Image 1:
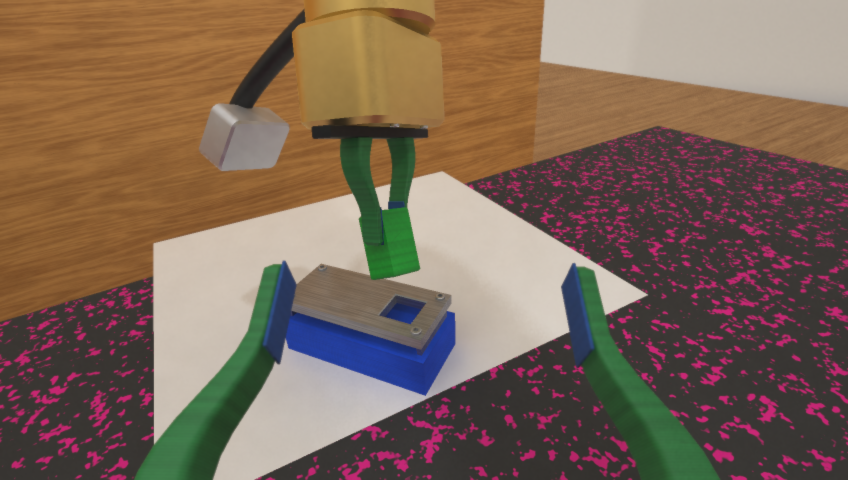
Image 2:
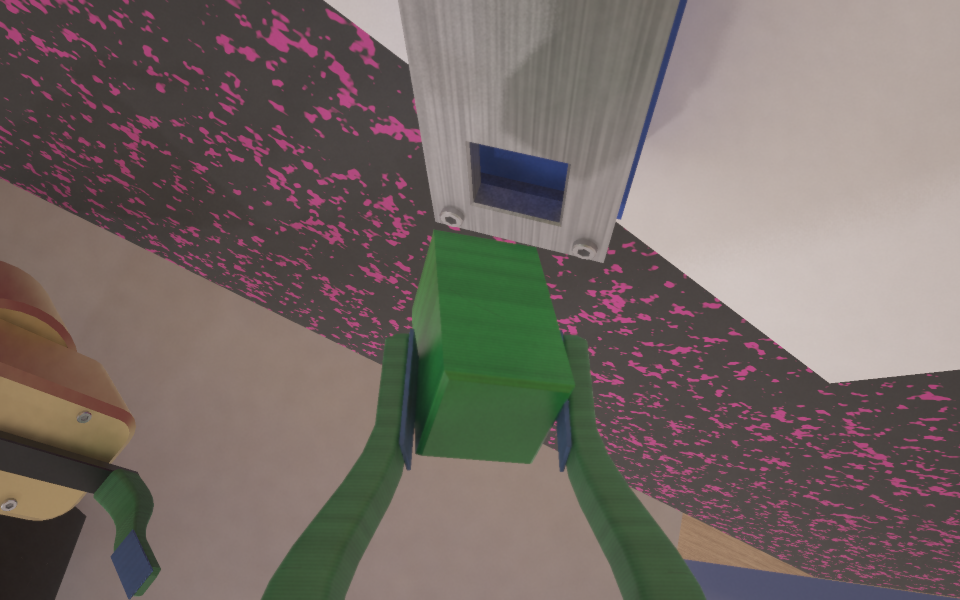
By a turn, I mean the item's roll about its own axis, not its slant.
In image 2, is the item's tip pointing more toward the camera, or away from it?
Away
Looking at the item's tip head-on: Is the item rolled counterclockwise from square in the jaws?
Yes
